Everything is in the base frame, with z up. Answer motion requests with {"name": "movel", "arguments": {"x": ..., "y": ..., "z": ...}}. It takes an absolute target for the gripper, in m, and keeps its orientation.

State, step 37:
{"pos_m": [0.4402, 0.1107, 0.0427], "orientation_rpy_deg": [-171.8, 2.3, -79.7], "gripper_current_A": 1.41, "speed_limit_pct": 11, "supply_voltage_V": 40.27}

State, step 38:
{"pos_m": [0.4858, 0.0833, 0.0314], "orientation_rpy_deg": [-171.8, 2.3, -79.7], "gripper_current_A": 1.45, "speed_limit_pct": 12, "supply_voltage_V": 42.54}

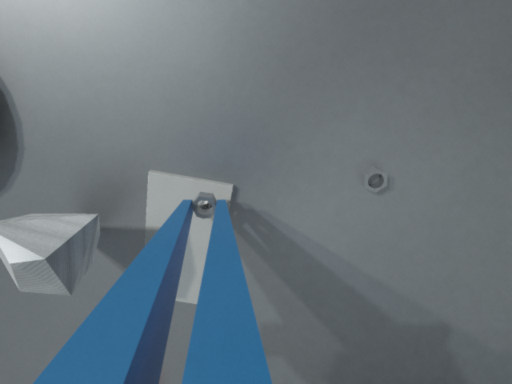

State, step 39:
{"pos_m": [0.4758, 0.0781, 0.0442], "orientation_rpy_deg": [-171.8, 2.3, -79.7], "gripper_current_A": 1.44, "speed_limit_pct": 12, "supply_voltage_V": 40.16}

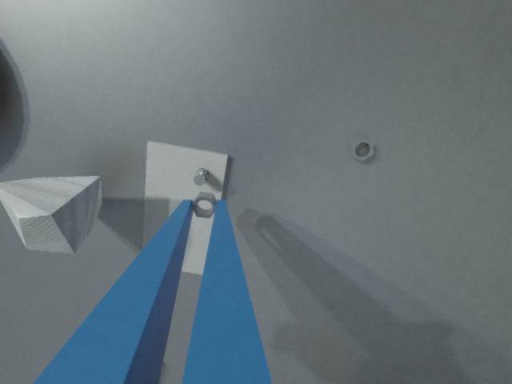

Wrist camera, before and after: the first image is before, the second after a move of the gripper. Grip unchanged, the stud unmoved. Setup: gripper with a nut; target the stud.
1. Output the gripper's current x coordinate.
0.4758

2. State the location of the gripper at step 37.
[0.4402, 0.1107, 0.0427]

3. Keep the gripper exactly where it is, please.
{"name": "movel", "arguments": {"x": 0.4758, "y": 0.0781, "z": 0.0442}}
